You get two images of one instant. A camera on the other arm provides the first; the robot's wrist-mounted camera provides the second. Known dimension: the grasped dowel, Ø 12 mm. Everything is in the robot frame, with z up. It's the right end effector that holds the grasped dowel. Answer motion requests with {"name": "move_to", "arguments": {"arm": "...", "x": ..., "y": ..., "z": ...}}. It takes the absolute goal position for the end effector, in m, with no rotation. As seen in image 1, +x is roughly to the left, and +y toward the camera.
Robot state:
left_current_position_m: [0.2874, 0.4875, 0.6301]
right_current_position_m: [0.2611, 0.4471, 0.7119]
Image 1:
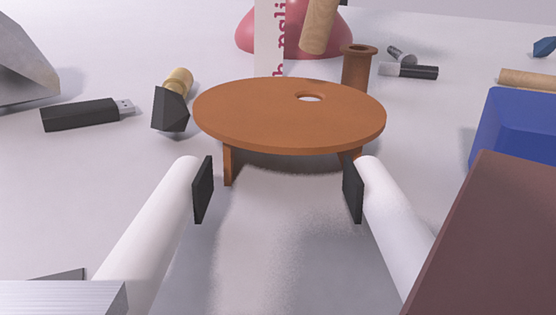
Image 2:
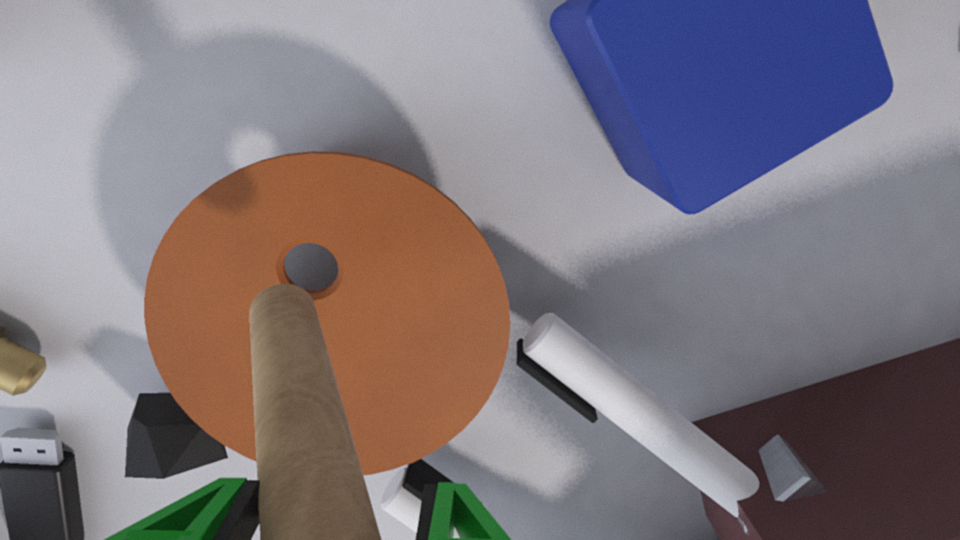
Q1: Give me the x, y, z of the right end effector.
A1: [0.2611, 0.4471, 0.7119]
